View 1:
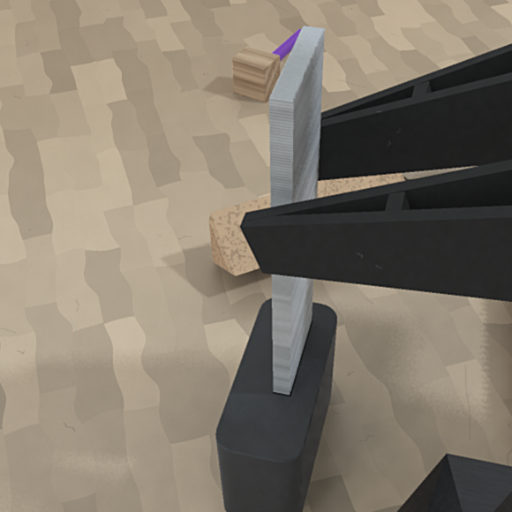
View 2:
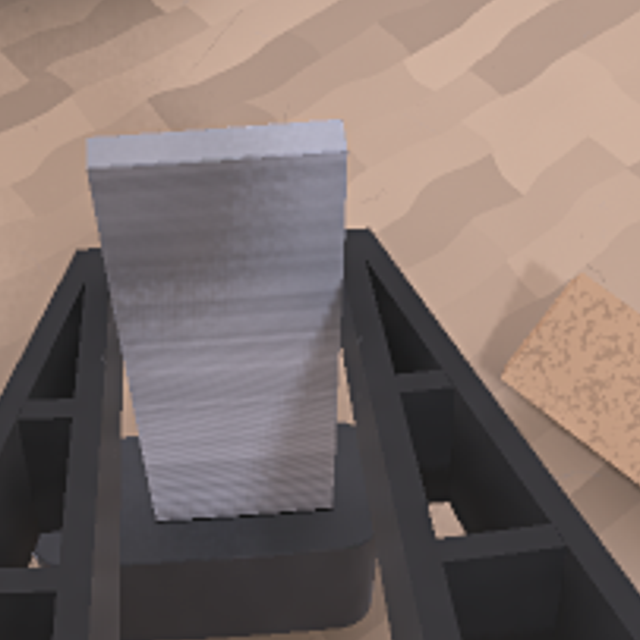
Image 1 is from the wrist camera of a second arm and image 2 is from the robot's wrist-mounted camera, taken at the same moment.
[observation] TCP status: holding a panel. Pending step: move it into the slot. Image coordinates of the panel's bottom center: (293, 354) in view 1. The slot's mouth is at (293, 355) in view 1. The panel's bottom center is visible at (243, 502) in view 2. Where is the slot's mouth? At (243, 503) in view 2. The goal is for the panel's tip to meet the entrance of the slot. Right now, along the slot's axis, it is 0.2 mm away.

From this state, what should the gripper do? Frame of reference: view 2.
It's lined up and straight, so slide it straight in.
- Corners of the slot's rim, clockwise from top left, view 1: (296, 317), (312, 320), (290, 396), (272, 393)
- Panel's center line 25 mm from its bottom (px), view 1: (294, 284)
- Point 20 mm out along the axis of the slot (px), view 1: (294, 300)
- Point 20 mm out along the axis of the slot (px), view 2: (238, 438)
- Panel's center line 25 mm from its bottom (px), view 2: (236, 419)
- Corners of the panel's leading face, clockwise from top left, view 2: (155, 496), (329, 482), (332, 508), (156, 521)
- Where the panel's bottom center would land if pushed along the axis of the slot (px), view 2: (243, 503)
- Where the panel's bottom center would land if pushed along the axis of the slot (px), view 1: (293, 355)
